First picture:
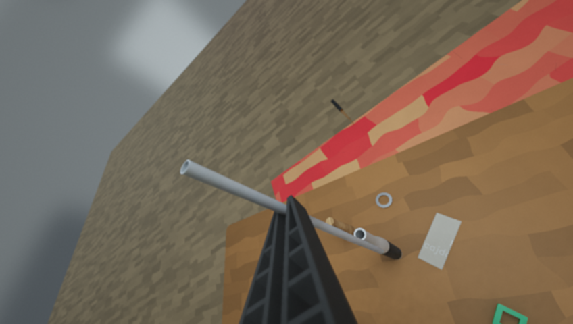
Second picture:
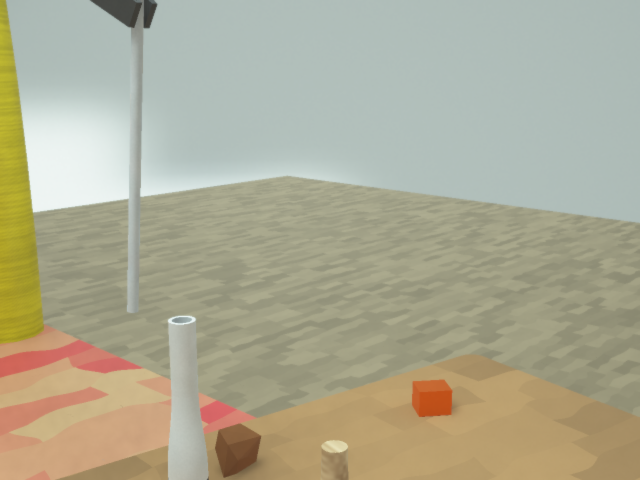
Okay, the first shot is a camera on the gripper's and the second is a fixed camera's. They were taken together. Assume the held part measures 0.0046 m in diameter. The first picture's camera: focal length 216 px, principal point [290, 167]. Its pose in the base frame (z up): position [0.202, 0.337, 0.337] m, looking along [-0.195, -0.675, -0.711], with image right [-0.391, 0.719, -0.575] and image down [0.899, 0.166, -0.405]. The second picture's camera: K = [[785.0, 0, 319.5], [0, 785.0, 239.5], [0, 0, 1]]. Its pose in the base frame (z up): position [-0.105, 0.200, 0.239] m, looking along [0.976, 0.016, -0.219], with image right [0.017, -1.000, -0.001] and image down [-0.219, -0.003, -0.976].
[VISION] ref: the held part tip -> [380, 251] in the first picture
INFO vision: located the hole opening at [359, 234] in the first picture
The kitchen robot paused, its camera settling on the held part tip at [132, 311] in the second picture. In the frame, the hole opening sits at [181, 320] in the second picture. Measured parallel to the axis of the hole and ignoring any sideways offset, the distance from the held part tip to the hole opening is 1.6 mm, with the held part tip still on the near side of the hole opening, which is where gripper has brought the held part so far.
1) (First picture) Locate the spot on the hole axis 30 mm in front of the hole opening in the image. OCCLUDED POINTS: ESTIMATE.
[346, 227]
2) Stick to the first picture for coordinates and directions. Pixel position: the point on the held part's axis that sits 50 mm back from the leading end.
[354, 240]
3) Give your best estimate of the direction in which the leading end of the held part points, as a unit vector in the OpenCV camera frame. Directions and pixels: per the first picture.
[0.62, 0.41, 0.67]
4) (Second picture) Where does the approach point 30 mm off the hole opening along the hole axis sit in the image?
[178, 247]
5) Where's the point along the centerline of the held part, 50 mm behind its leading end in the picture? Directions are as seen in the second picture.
[134, 190]
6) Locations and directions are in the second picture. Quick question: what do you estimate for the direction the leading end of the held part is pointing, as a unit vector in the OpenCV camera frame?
[-0.07, 0.97, 0.21]
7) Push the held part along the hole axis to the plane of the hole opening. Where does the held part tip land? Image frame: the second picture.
[133, 314]
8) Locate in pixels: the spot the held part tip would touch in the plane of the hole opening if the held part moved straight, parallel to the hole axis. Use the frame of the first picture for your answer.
[381, 251]
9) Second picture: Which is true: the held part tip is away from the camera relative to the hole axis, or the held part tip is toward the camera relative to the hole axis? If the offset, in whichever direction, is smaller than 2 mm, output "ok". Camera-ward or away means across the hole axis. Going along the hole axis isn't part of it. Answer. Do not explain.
away
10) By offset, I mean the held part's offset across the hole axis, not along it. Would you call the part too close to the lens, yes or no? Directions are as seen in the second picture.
No
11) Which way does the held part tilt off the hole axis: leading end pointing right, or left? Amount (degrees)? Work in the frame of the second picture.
left, 4°
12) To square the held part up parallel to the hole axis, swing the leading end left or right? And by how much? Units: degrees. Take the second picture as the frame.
right, 4°
